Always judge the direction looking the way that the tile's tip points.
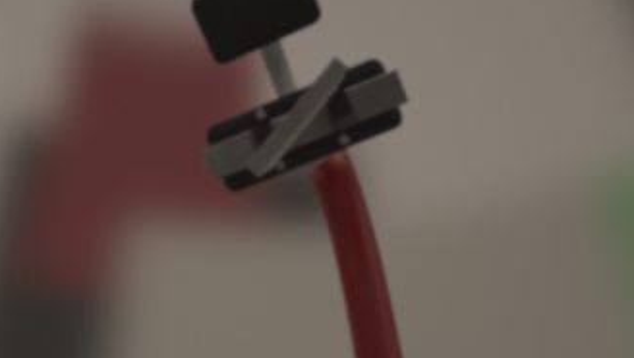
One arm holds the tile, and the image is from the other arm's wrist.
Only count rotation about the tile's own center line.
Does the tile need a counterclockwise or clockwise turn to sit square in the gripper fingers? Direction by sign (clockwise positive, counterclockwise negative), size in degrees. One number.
-29
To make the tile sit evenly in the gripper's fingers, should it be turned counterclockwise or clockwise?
Counterclockwise
